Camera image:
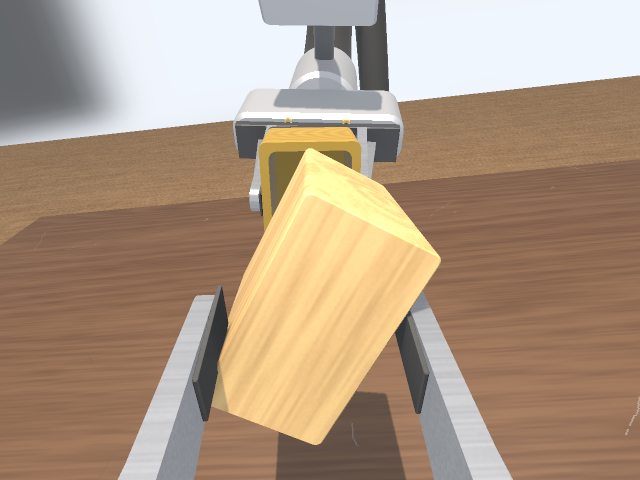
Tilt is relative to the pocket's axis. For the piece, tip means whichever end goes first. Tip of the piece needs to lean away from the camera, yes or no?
No
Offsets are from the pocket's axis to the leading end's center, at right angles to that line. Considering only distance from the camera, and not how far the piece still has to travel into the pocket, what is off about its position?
It is too close to the camera
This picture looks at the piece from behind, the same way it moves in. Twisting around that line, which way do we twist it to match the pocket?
Counterclockwise.
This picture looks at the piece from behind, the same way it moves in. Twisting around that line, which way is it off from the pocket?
Clockwise.
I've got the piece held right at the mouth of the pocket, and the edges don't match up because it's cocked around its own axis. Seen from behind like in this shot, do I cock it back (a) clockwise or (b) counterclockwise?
b
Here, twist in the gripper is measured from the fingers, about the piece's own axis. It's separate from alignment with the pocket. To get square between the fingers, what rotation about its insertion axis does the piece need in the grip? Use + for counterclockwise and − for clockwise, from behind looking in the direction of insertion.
28°
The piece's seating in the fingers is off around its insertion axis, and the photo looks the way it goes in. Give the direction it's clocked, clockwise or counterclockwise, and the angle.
clockwise, 28°
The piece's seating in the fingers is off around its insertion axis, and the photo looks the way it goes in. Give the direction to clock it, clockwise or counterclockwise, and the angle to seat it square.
counterclockwise, 28°
